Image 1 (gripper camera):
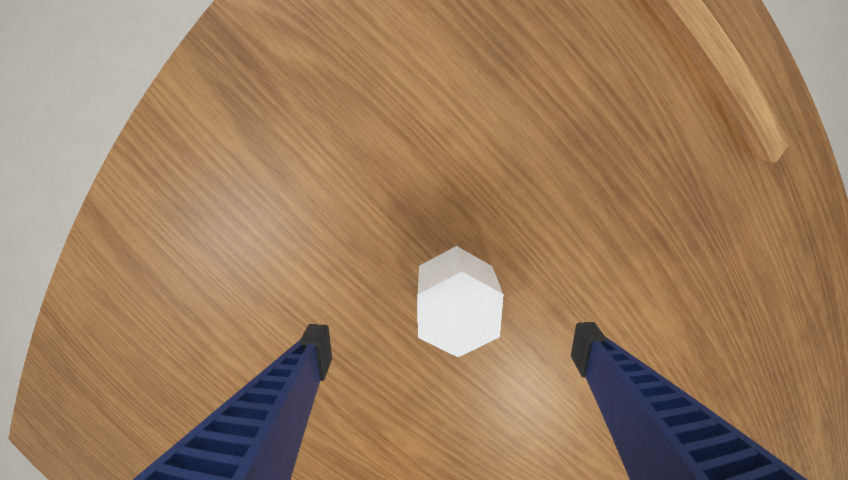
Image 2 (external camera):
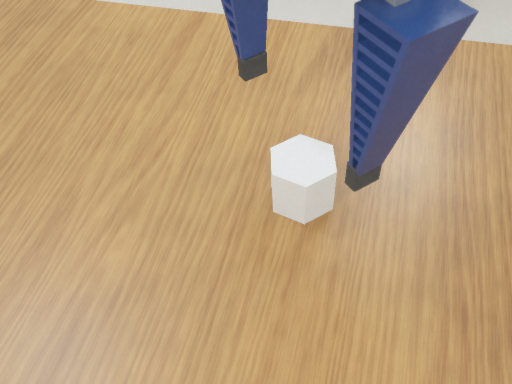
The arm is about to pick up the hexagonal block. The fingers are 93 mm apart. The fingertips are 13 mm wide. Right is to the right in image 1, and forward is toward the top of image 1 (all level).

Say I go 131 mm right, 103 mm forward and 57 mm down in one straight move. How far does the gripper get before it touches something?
About 141 mm
